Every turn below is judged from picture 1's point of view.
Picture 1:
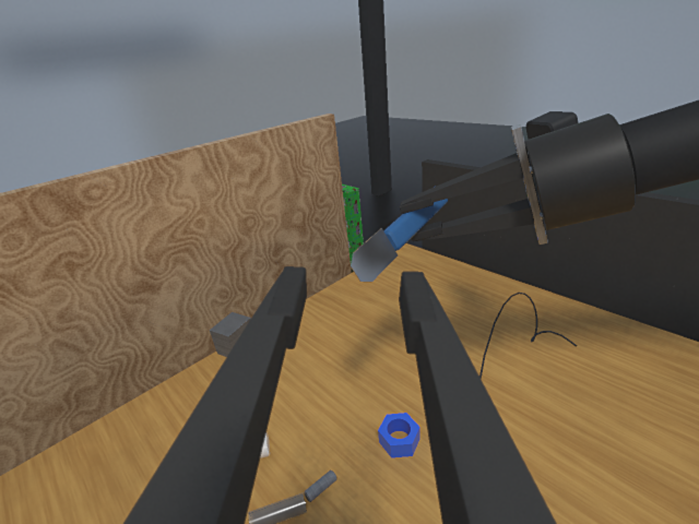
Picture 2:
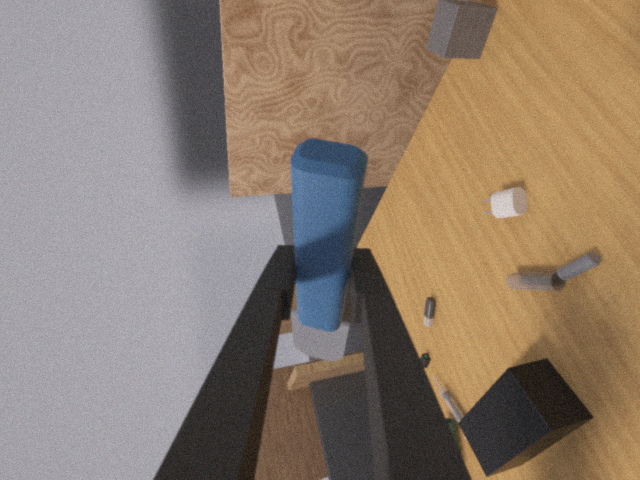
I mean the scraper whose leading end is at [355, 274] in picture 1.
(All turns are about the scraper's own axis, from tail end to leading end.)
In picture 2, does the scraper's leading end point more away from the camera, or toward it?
Away
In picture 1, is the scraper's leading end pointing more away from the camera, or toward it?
Toward
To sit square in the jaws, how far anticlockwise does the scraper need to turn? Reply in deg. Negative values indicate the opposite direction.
-12
